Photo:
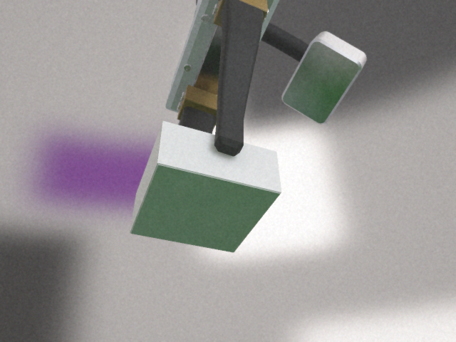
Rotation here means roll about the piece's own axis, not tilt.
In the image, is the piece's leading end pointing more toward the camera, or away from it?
Toward
